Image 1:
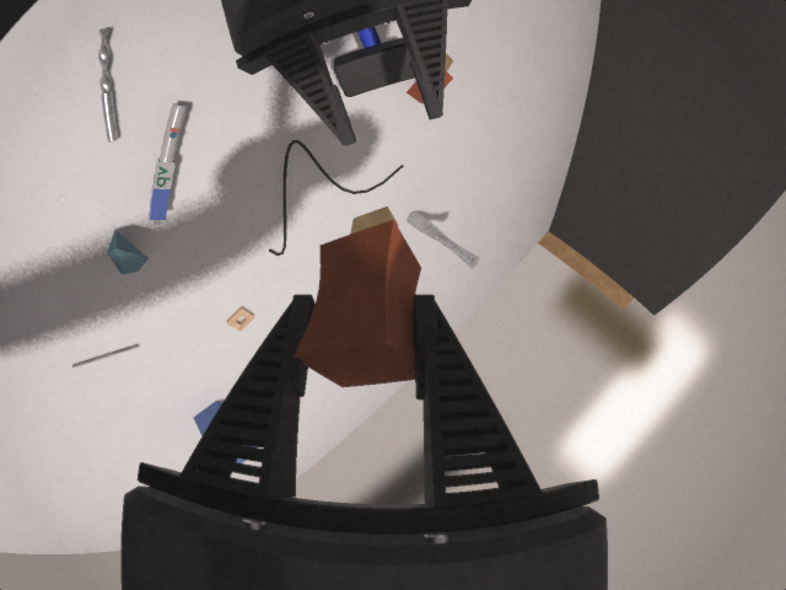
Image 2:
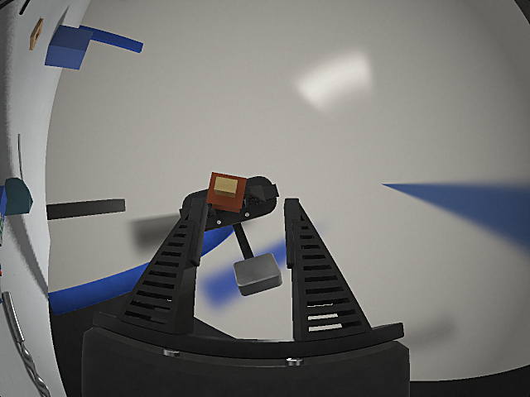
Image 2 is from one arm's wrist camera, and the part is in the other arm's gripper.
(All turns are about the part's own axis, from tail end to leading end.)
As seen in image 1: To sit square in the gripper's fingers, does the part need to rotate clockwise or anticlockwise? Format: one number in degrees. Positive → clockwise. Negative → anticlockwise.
25
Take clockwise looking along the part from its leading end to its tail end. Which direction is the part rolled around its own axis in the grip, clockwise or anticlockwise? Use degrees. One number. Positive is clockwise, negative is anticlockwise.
25
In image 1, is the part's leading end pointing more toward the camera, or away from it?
Away
